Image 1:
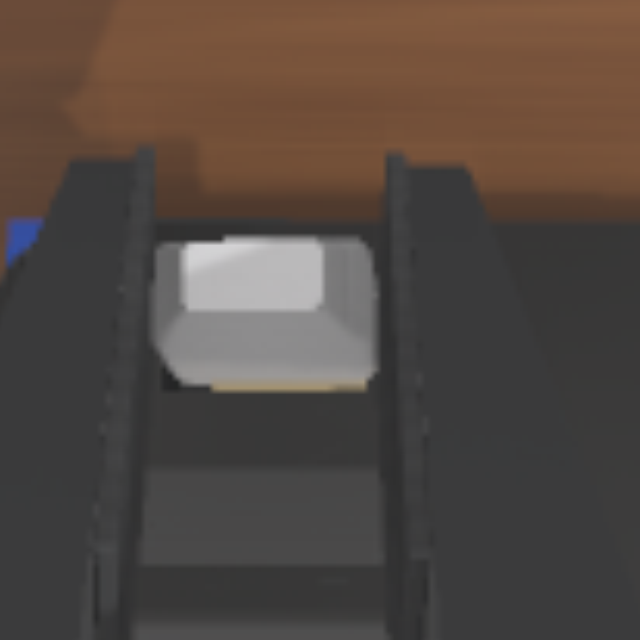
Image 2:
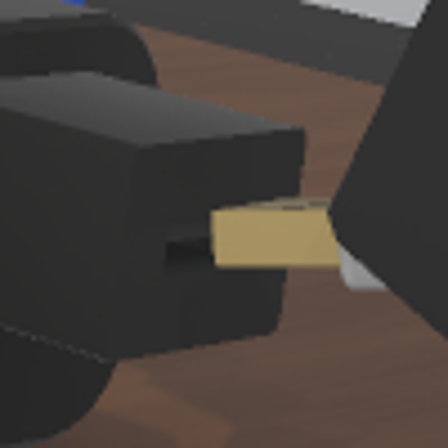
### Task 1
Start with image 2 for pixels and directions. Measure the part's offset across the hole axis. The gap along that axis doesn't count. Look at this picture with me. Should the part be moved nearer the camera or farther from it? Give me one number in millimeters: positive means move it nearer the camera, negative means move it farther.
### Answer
-5 mm
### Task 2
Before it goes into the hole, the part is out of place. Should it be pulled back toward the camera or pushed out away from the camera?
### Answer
Pushed out
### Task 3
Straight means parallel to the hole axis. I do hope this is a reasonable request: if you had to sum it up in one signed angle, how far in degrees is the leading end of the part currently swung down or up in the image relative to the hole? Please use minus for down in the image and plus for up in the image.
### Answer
-14°
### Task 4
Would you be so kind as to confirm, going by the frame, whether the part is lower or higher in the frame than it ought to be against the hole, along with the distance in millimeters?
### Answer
Higher, 2 mm
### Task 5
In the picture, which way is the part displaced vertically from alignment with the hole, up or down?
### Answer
Up
